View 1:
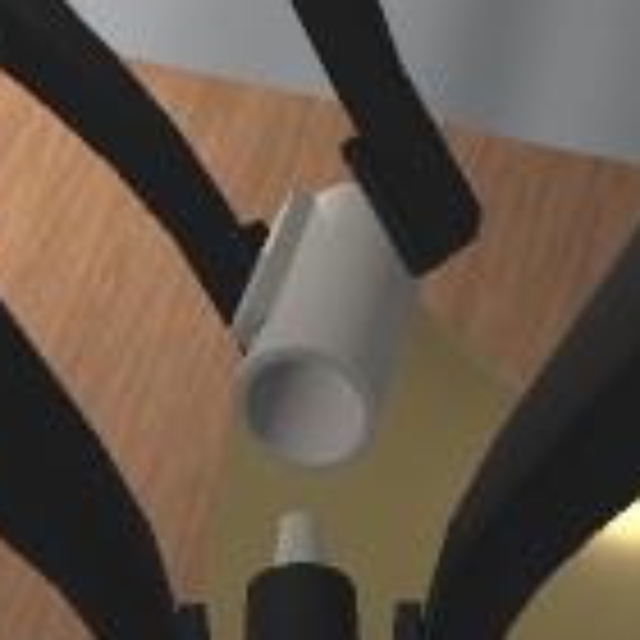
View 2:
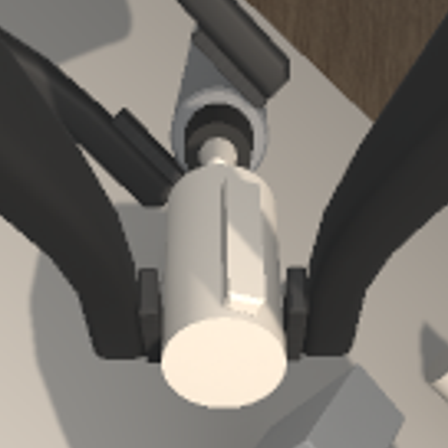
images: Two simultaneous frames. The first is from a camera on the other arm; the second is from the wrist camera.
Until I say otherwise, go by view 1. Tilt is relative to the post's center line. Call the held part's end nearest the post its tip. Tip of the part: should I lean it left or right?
Right.

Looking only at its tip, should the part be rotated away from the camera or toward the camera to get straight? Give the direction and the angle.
Away from the camera, 15.2°

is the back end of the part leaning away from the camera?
yes

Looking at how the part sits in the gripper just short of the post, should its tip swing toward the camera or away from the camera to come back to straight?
Its tip should swing 15.2° away from the camera.

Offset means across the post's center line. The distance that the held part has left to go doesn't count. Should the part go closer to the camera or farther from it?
Closer
